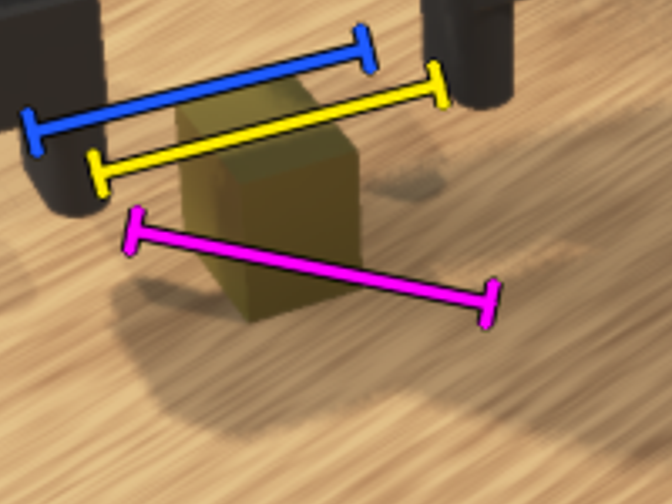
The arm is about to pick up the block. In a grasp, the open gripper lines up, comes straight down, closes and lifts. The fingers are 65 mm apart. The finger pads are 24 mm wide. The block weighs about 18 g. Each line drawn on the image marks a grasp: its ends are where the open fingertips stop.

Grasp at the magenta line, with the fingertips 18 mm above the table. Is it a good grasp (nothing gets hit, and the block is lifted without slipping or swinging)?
No.
